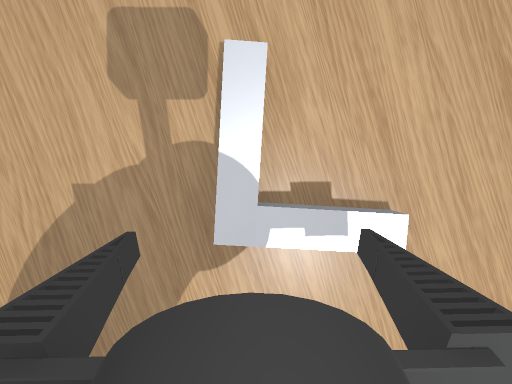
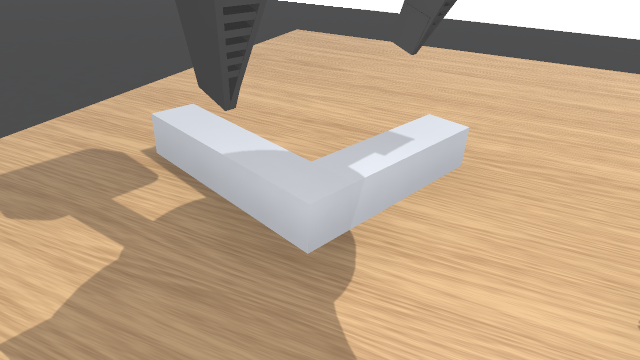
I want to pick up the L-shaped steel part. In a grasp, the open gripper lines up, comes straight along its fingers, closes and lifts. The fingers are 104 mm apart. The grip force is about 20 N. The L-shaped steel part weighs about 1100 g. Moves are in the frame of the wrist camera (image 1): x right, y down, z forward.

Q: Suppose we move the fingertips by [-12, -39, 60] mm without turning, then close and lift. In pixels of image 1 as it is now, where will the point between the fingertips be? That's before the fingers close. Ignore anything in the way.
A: [234, 169]

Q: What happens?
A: It's held firmly, and lifts cleanly.
